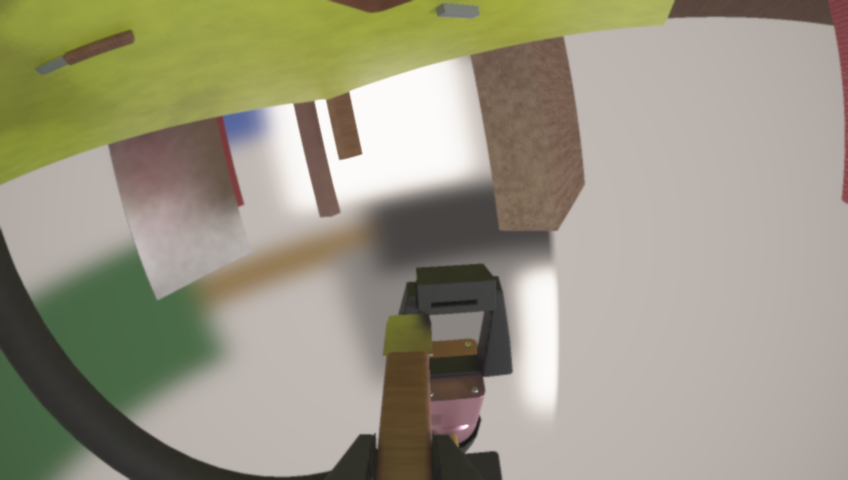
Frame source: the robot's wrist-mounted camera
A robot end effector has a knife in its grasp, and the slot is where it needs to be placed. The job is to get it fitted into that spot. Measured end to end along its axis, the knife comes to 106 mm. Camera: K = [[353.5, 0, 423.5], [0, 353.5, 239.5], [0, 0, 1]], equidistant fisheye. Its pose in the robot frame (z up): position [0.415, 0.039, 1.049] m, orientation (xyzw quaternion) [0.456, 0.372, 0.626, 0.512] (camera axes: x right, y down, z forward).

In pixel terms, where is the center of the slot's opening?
(454, 303)
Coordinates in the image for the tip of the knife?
(409, 315)
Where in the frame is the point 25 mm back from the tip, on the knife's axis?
(408, 345)
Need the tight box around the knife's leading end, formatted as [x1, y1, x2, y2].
[390, 313, 427, 316]
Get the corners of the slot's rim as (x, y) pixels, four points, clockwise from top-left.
(430, 303), (476, 299), (476, 304), (431, 307)
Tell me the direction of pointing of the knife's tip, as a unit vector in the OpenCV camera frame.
[-0.01, -0.42, 0.91]
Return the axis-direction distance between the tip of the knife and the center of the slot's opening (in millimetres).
0.6 mm
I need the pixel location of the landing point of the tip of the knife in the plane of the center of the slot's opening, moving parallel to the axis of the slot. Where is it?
(409, 314)
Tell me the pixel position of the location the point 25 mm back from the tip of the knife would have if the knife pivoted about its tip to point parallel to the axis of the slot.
(408, 334)
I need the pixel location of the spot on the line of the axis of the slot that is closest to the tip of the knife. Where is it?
(454, 304)
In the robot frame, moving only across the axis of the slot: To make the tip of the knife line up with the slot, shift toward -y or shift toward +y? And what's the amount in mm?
+y, 25.5 mm
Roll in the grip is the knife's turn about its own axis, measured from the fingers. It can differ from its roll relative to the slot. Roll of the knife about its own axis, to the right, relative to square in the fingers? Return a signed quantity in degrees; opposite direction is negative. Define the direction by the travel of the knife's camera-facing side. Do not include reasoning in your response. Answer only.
-5
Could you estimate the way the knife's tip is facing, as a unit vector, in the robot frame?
[0.99, 0.07, -0.11]
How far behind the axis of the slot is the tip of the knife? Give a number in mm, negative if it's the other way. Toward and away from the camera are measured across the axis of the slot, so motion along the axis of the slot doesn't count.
+2.4
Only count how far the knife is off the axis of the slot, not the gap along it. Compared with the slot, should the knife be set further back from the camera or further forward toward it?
Further forward
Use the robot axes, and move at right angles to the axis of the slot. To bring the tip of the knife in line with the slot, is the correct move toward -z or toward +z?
-z
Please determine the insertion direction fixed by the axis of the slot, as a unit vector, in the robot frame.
[0.99, 0.00, 0.13]
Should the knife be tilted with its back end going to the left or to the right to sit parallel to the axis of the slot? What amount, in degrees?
right, 3 degrees
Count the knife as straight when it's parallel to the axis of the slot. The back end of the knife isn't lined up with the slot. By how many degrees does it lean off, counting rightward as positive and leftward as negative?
-3°
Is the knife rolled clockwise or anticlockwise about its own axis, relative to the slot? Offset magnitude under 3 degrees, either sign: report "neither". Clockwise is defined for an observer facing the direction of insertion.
neither
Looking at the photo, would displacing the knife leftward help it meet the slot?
No
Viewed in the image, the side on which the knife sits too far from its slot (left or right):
Left
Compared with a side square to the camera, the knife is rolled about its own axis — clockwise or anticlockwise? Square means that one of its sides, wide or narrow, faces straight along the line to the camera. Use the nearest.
anticlockwise
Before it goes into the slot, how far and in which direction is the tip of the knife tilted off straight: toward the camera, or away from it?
14° toward the camera
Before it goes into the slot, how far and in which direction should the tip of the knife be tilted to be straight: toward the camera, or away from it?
14° away from the camera
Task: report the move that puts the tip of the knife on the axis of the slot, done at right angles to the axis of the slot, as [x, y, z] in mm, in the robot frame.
[0.1, 25.5, -1.2]
